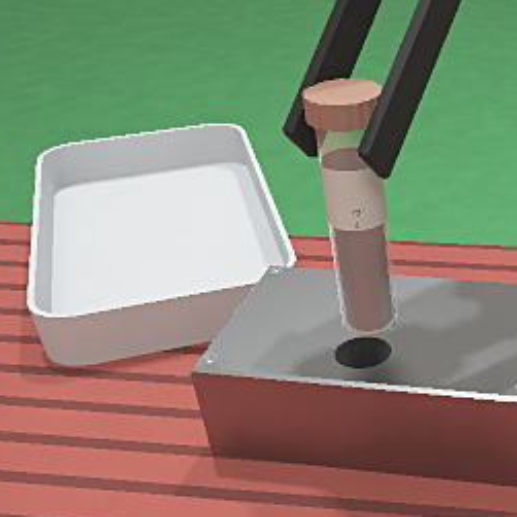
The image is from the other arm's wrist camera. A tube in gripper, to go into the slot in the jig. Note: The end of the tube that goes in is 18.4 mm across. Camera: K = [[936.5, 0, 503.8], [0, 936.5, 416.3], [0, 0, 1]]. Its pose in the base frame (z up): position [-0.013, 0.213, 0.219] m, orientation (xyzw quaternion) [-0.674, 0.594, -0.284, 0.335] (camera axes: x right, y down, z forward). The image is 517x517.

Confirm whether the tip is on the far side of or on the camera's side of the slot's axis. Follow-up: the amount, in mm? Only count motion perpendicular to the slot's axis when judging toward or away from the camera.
Far side, 1.3 mm
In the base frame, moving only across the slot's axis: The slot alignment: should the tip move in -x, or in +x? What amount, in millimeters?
-x, 2.4 mm
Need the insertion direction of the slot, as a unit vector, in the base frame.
[0.00, 0.00, -1.00]
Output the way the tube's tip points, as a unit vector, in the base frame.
[0.00, 0.00, -1.00]
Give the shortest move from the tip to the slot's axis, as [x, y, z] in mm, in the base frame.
[-2.4, 3.2, 0.0]
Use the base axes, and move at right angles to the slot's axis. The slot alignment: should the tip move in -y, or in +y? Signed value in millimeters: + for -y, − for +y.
-3.2
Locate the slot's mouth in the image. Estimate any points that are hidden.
(362, 352)
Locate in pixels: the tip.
(370, 322)
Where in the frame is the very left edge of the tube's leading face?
(345, 324)
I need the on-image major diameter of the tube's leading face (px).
49 px
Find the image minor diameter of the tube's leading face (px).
26 px
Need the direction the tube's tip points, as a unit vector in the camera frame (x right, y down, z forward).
[0.01, 0.79, 0.61]
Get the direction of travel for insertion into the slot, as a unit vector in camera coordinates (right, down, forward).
[0.01, 0.79, 0.61]
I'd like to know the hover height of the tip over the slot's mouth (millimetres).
11.0 mm
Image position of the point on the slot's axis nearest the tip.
(359, 325)
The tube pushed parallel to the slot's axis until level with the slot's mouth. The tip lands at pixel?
(373, 349)
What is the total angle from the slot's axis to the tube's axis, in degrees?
0.0°
